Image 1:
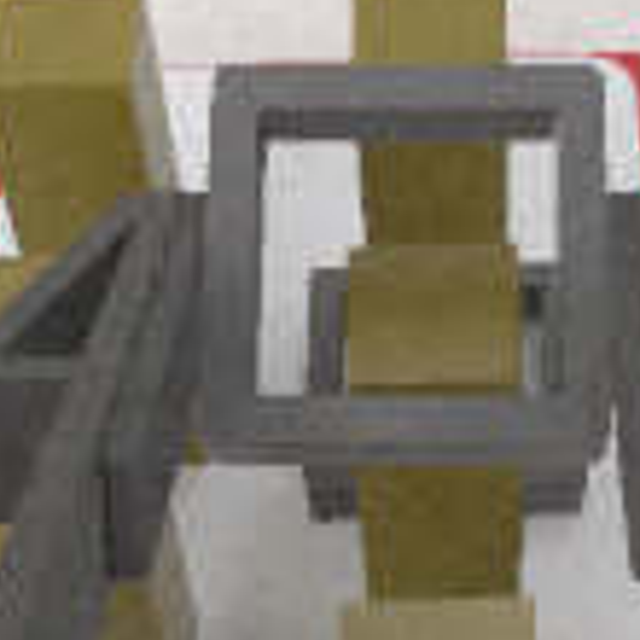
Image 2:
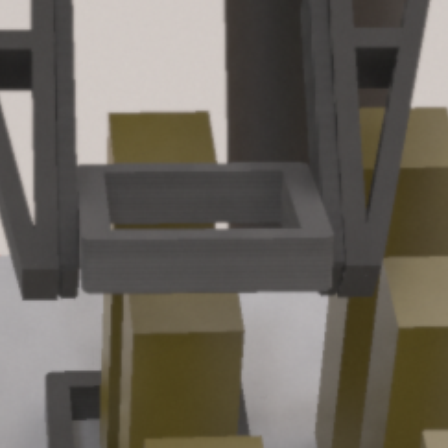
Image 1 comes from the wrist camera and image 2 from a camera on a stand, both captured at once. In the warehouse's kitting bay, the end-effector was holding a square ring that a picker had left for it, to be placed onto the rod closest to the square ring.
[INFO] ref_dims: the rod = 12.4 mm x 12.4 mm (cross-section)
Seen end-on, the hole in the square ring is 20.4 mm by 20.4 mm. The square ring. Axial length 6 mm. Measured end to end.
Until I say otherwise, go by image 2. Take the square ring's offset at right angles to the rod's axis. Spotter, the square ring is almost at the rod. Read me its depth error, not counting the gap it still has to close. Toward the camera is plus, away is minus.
-1.4 mm

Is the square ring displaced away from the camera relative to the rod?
Yes

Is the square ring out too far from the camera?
Yes

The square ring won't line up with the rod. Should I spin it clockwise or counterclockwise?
Spin it 2° counterclockwise.

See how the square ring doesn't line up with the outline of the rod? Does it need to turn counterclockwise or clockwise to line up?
counterclockwise

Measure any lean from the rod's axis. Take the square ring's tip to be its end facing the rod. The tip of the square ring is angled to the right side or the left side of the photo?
It is angled to the right side.

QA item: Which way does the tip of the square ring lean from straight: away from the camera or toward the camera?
The tip leans 19° toward the camera.

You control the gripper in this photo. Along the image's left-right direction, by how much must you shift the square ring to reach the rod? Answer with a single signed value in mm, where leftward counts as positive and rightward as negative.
+1.4 mm

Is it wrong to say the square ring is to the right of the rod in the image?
No

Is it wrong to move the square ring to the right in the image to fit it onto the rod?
Yes
